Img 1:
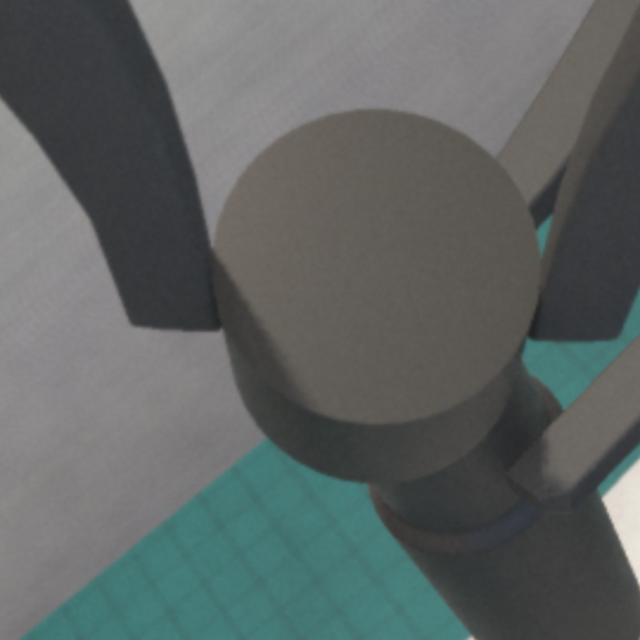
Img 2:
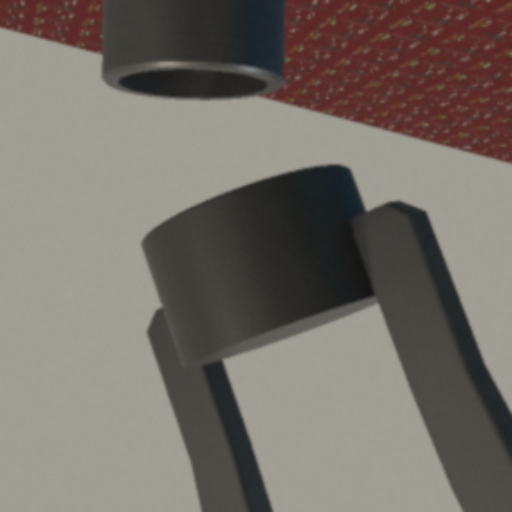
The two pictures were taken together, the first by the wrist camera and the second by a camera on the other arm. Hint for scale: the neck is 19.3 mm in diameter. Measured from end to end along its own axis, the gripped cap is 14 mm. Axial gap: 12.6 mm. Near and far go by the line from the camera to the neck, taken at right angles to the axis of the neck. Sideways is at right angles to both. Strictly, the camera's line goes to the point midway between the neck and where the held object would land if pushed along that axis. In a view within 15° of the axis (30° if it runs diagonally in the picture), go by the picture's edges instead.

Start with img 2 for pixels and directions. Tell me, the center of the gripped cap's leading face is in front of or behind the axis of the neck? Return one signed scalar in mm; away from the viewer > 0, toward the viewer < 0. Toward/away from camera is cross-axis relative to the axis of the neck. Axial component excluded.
4
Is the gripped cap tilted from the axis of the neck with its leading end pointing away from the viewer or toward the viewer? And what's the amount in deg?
7° away
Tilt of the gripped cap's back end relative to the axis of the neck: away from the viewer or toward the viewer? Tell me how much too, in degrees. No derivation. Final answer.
7° toward
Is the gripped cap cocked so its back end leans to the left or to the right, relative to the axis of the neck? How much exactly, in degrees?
20° right
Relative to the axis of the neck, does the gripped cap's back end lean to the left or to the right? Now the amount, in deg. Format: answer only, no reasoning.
20° right
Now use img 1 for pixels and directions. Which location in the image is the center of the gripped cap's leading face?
(375, 344)
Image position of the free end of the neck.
(402, 351)
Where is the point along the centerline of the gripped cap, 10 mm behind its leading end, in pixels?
(376, 290)
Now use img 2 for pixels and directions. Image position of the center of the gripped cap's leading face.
(245, 207)
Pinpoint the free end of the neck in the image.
(192, 84)
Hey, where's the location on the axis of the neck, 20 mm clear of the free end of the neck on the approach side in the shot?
(188, 273)
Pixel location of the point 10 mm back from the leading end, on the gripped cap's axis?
(276, 293)
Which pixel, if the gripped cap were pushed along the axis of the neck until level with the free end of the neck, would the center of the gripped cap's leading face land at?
(247, 92)
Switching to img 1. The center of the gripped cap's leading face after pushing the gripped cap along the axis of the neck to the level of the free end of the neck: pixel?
(420, 416)
